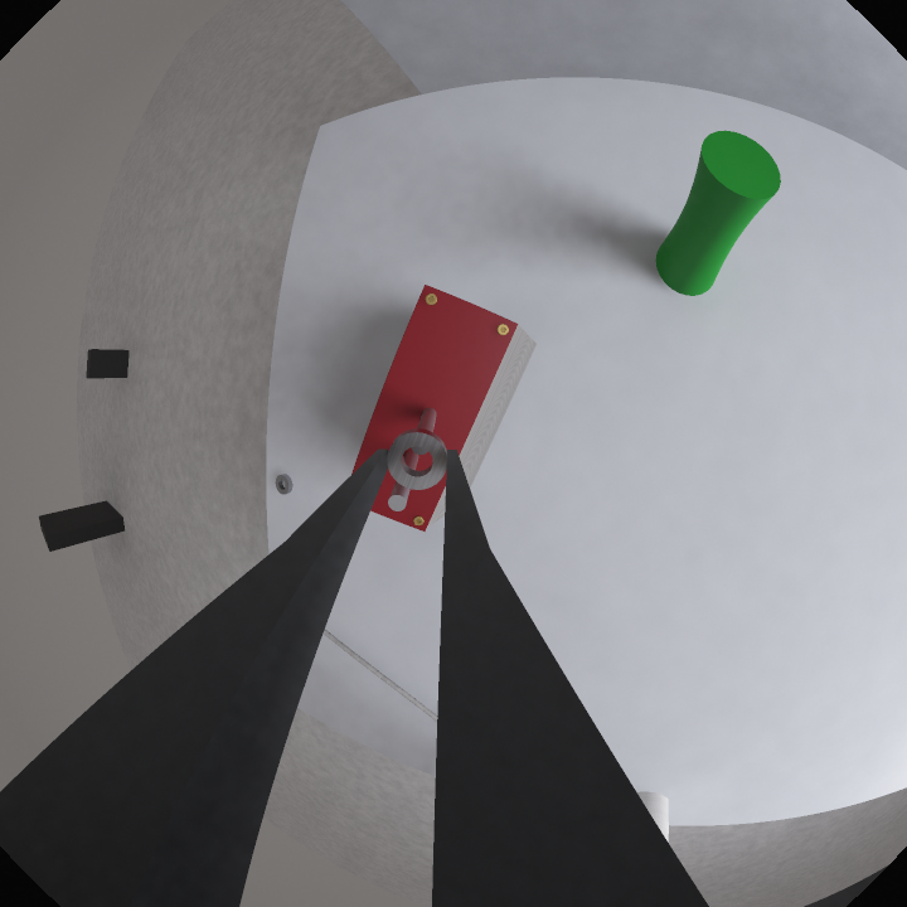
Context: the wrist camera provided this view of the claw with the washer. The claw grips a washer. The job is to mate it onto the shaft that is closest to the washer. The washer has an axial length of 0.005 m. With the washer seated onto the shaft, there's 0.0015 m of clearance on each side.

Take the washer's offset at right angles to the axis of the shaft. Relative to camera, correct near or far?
Near
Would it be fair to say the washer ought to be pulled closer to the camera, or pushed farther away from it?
pulled
